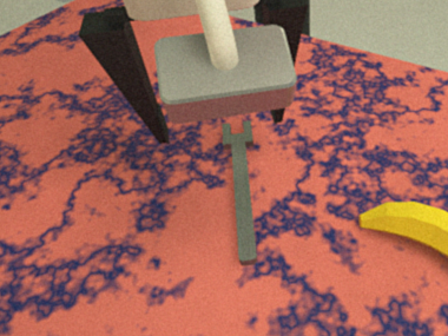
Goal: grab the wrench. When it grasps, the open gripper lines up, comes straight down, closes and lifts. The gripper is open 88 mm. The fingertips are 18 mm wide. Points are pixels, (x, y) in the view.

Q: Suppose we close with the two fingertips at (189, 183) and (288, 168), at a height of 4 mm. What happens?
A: It's held firmly, and lifts cleanly.
